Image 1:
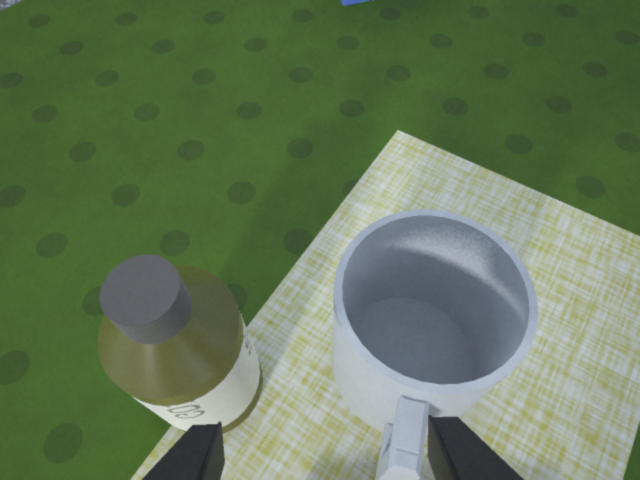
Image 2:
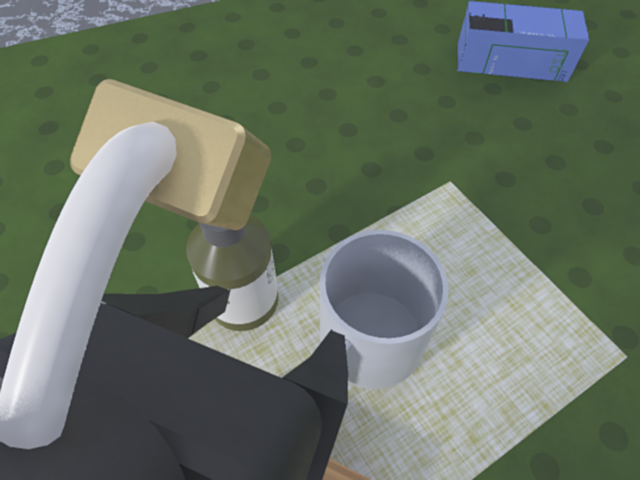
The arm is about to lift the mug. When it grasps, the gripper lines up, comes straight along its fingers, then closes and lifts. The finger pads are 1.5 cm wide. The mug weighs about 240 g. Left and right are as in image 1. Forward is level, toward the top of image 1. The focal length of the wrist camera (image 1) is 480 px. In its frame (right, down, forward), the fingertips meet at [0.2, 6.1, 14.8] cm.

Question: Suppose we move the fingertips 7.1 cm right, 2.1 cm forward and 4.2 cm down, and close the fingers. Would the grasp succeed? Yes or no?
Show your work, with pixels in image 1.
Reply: Open fingertips: [424, 401] and [579, 396]
Their height above the table: 7.5 cm
Way in: a finger hits the mug at [419, 439].
Answer: No
